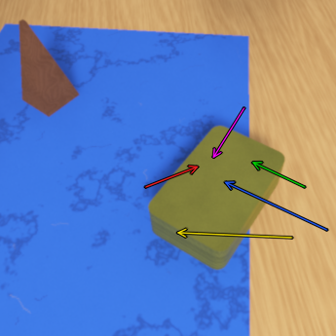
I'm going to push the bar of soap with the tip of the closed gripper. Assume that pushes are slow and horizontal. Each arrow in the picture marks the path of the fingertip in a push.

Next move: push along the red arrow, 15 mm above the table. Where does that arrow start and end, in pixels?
From [145, 187] to [197, 166]

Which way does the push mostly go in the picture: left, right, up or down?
right

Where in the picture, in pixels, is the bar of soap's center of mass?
[218, 192]

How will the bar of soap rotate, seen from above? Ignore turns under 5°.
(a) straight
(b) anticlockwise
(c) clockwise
c
